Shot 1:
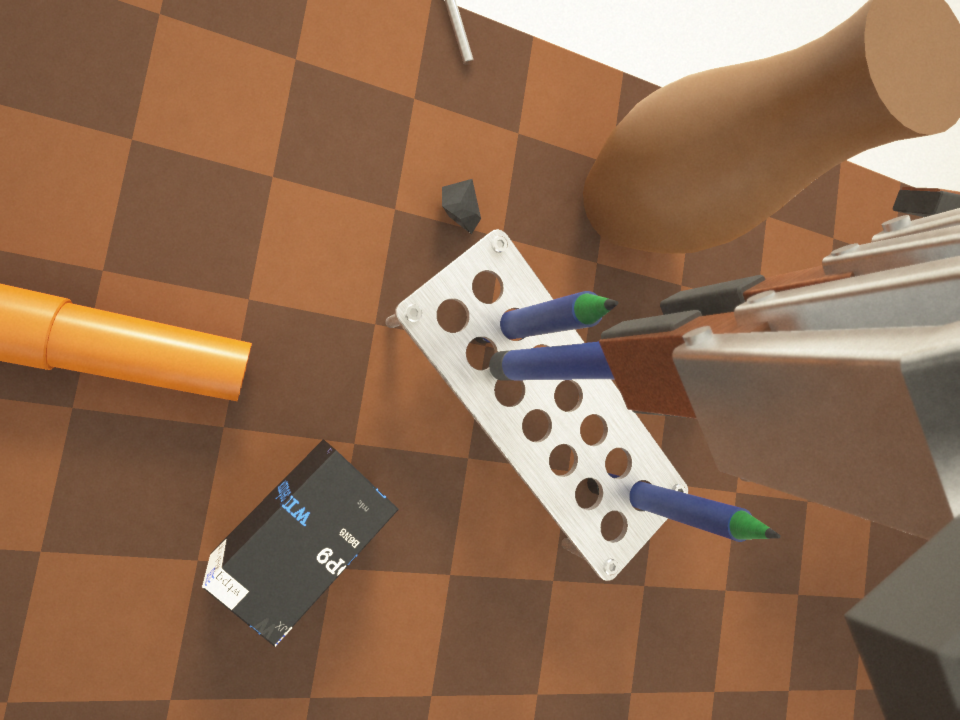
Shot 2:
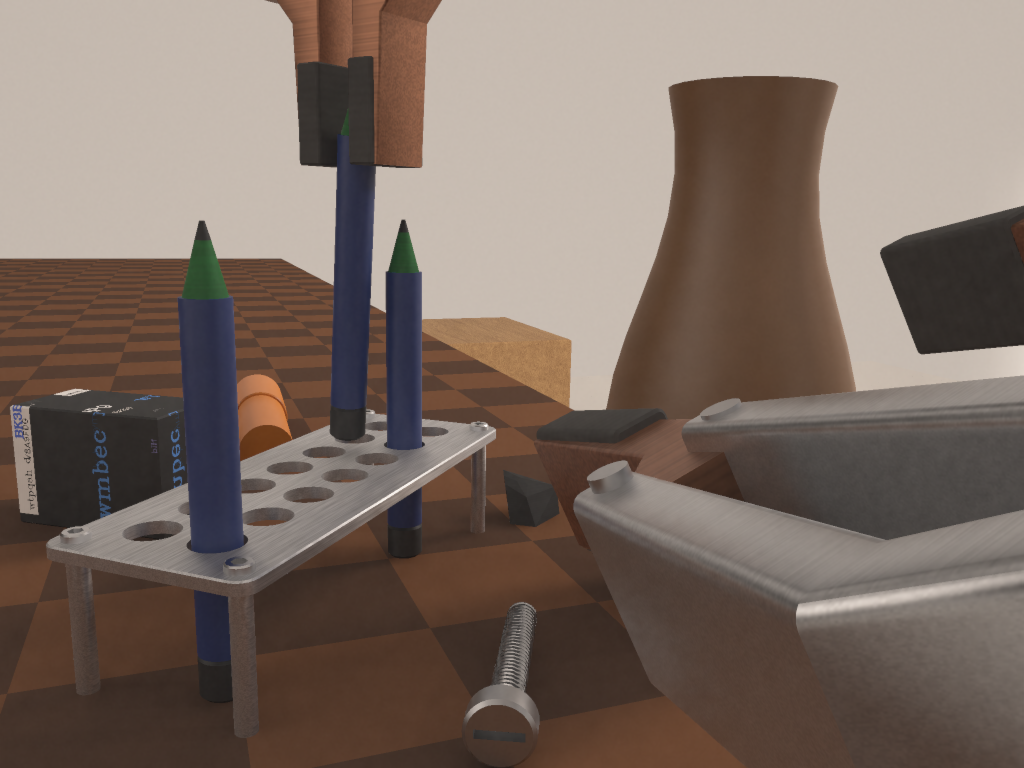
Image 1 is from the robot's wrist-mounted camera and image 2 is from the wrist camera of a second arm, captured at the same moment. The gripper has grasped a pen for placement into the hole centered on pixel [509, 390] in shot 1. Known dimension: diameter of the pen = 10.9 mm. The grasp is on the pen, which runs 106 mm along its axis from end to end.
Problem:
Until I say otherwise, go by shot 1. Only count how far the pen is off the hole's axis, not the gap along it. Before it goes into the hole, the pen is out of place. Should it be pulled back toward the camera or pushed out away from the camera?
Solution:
Pushed out
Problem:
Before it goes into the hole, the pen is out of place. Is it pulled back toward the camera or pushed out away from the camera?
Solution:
Pulled back
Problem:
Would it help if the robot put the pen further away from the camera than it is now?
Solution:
Yes
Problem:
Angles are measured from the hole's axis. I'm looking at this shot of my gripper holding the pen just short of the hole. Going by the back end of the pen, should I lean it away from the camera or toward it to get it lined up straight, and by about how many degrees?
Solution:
Toward the camera, 7°
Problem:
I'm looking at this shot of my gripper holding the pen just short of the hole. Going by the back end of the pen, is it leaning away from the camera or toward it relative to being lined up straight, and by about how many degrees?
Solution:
Away from the camera, 7°
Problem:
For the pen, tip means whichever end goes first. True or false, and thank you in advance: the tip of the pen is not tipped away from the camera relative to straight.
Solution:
True
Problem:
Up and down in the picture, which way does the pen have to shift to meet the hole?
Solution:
Down
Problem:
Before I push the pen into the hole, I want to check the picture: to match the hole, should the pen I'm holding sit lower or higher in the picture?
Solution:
lower
